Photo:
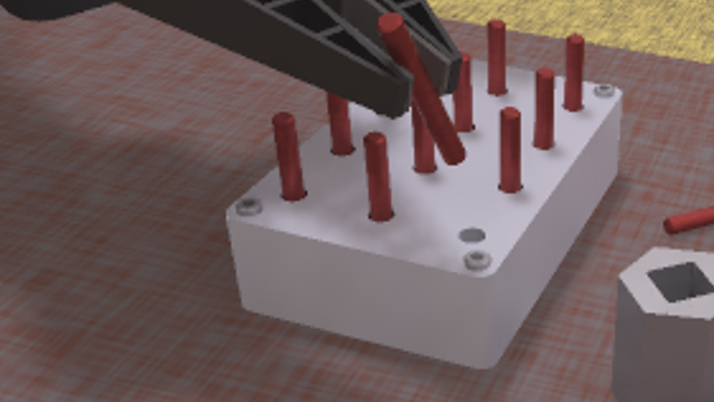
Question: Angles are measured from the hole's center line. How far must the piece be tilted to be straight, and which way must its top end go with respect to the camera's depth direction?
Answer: 17 degrees, top end away from the camera
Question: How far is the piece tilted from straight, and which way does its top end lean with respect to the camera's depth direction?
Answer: 17 degrees, top end toward the camera
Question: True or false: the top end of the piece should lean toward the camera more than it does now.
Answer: False
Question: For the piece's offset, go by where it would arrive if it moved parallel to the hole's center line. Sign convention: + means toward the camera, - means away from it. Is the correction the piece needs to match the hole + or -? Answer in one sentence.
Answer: The correction is -.
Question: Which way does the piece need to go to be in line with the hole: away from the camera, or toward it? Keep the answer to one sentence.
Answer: It needs to go away from the camera.
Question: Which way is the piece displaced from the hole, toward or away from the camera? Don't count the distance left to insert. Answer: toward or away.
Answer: toward
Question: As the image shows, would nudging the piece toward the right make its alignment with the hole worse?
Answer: No
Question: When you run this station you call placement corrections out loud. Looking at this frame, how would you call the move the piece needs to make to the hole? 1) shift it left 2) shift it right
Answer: 2
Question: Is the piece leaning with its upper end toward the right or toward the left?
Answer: Its upper end is leaning toward the left.
